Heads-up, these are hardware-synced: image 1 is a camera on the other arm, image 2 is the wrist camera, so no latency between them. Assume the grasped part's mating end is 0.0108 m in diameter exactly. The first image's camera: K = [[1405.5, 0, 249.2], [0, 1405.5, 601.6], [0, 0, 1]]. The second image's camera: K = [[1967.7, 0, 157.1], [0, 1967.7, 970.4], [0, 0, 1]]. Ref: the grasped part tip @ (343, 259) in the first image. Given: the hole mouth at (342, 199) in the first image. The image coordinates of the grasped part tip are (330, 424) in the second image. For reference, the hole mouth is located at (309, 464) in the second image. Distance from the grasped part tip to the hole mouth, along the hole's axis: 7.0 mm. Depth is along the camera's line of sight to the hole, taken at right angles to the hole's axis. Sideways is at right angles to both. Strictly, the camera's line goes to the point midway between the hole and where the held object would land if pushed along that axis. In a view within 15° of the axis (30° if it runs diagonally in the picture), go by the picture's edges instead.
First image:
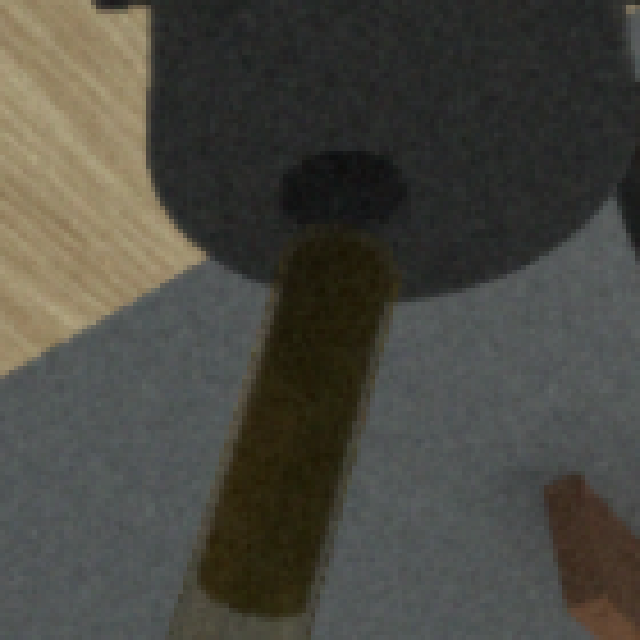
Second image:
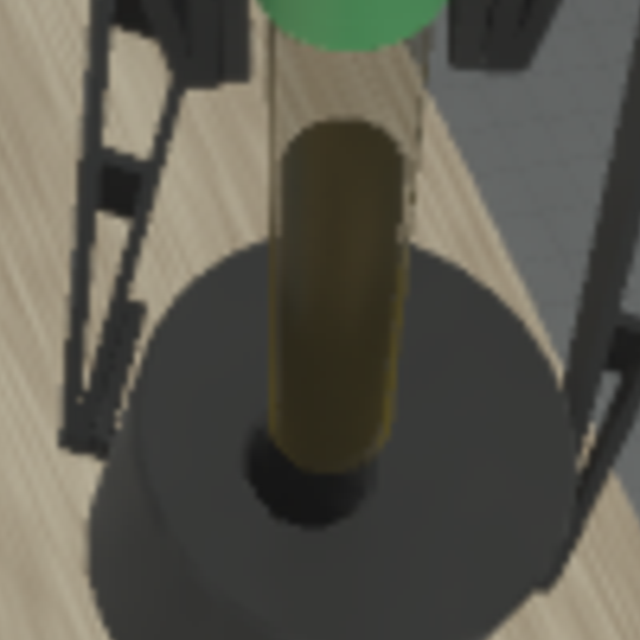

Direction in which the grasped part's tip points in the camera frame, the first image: [0.25, -0.88, 0.40]
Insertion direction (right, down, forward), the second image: [-0.18, 0.18, 0.97]
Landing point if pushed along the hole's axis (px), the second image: (309, 459)
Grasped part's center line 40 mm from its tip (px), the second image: (345, 107)
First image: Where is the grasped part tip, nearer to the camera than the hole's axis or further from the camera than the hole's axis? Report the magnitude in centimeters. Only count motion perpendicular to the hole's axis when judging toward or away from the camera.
0.0 cm
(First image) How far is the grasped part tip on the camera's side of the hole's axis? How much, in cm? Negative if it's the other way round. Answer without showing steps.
0.0
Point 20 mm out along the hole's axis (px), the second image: (371, 358)
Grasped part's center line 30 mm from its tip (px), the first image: (261, 553)
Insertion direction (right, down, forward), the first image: [-0.01, -0.92, 0.39]
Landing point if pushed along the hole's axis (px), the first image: (341, 195)
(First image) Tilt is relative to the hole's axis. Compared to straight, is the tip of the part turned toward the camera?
No
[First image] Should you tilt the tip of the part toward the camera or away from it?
toward
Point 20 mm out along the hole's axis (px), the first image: (349, 388)
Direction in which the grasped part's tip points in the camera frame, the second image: [0.06, 0.28, 0.96]
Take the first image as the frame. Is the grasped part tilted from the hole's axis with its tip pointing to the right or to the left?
Right
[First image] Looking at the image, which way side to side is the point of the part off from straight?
Right
